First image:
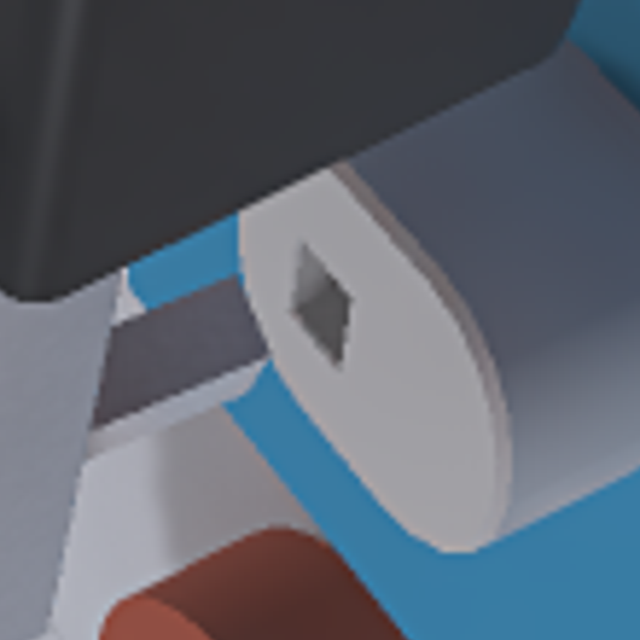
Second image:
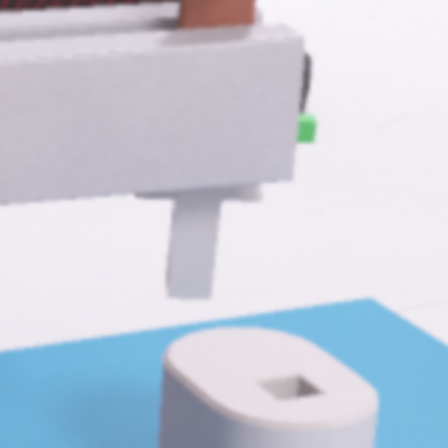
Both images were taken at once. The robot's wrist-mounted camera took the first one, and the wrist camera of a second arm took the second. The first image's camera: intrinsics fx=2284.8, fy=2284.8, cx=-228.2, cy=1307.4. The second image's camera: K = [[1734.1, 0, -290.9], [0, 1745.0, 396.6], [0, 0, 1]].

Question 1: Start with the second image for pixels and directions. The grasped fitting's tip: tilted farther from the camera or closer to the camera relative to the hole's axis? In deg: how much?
4° farther

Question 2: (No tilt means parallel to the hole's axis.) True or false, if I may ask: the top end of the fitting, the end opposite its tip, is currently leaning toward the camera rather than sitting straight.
True

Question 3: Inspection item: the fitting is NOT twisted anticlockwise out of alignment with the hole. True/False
True

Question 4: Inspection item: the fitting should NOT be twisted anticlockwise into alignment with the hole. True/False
False
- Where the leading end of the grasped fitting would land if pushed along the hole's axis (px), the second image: x=182, y=375
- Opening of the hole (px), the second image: x=289, y=387
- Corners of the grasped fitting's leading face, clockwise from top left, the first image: x=237, y=272, x=273, y=354, x=250, y=391, x=216, y=312
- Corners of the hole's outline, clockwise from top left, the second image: x=255, y=381, x=298, y=374, x=324, y=393, x=279, y=400
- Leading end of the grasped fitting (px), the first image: x=244, y=333

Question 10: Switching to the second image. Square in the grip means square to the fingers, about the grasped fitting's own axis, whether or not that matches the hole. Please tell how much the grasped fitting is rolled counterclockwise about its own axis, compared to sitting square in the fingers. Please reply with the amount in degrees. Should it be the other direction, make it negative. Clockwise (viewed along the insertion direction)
-13
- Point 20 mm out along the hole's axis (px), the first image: x=20, y=452

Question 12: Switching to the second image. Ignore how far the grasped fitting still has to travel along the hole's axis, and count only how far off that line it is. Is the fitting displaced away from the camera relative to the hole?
Yes
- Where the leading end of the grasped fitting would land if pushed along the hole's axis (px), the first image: x=406, y=252
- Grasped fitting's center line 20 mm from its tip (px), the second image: x=205, y=116
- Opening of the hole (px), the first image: x=318, y=304

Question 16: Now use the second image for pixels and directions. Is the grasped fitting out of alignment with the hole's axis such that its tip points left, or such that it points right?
Left
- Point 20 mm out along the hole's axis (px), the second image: x=304, y=212
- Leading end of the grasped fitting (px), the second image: x=187, y=291
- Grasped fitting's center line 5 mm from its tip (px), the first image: x=159, y=369
